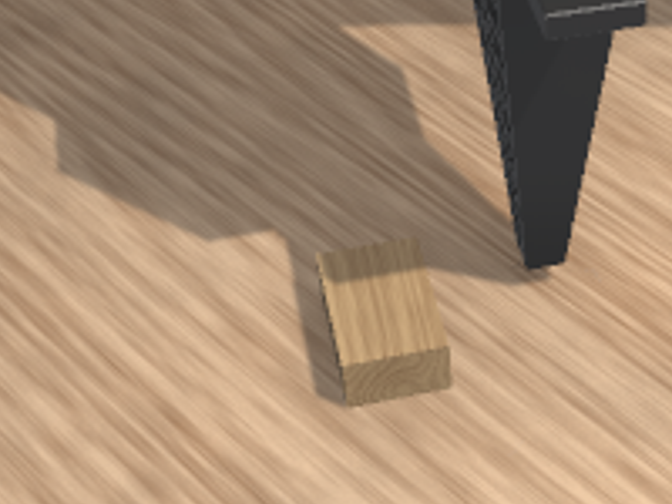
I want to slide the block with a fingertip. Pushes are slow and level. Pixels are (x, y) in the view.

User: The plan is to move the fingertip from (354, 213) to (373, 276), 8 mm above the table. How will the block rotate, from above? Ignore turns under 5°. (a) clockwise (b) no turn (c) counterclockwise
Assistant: b
